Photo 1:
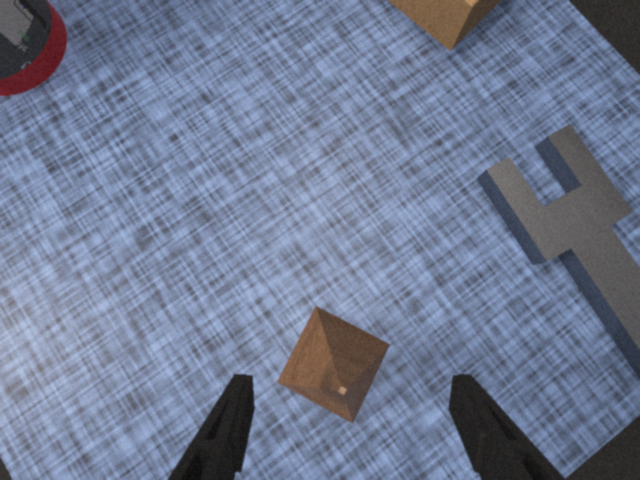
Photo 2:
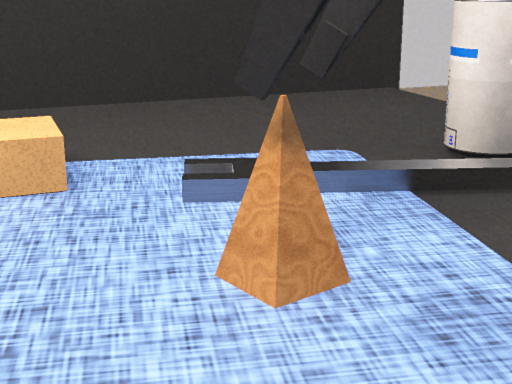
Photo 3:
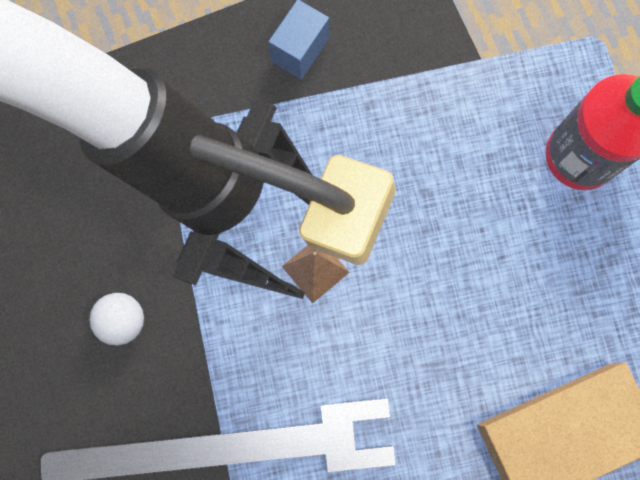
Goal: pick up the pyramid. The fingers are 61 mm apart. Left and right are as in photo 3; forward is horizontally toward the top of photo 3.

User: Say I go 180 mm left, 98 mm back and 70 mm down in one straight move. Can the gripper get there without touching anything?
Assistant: No
